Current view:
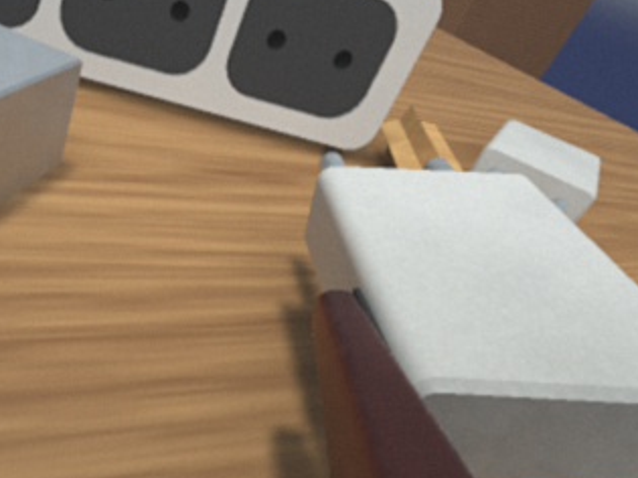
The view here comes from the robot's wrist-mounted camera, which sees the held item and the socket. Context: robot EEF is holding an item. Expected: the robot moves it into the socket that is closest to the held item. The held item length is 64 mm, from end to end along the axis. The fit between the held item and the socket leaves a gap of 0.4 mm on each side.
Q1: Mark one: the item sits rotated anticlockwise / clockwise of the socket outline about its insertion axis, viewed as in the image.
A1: anticlockwise
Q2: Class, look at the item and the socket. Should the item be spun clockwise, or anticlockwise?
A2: clockwise
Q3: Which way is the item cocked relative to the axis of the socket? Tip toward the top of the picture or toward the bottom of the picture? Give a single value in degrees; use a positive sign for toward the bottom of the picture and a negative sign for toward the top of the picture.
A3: +1
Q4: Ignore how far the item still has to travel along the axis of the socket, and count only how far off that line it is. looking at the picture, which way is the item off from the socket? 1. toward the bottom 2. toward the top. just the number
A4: 1
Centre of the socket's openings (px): (310, 50)
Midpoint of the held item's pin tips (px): (382, 165)
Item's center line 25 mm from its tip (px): (427, 237)
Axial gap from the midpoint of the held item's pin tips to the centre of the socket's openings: 64 mm
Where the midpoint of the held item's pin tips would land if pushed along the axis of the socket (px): (308, 58)
